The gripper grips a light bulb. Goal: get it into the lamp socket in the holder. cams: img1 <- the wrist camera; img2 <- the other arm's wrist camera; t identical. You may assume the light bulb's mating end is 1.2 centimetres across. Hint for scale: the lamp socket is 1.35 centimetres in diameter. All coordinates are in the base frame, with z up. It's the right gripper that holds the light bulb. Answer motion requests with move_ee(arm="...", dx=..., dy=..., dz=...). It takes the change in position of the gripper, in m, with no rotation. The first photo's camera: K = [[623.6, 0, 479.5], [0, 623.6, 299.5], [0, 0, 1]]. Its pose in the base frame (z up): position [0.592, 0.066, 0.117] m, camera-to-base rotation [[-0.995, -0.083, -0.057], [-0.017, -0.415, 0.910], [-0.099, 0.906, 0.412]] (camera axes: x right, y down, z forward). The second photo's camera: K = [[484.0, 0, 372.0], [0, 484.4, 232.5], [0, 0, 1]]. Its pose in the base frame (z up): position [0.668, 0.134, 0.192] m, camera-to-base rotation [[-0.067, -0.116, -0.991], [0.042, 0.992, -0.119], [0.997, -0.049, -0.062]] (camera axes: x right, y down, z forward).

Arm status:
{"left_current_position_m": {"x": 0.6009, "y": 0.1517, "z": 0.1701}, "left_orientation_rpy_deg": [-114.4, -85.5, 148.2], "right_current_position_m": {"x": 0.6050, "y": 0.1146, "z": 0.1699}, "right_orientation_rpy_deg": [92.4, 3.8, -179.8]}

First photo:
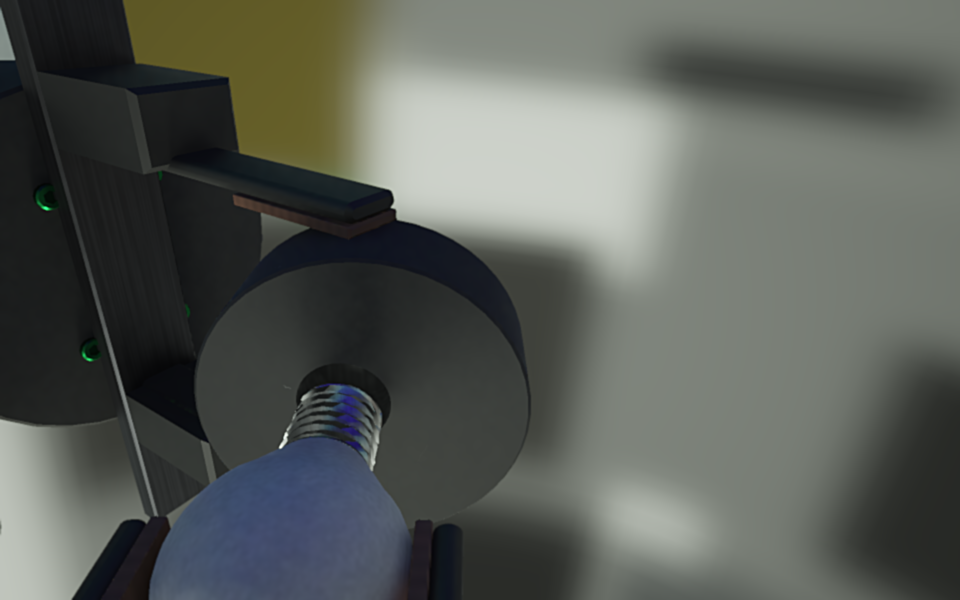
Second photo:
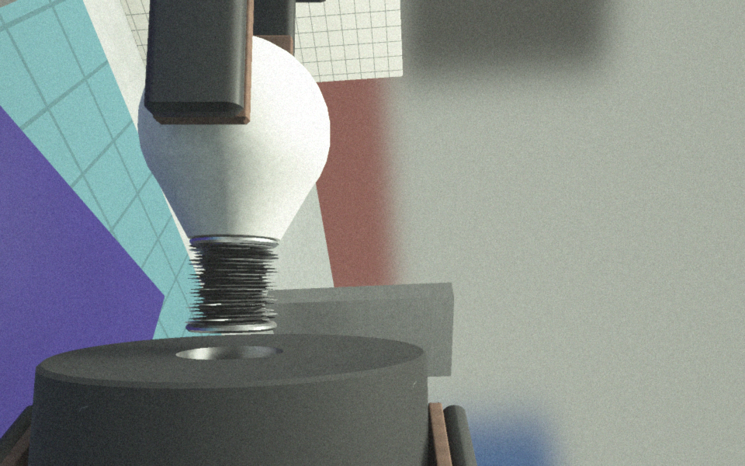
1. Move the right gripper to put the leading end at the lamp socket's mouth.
move_ee(arm="right", dx=0.0000, dy=0.0029, dz=-0.0001)
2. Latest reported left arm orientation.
[-114.4, -85.5, 148.2]
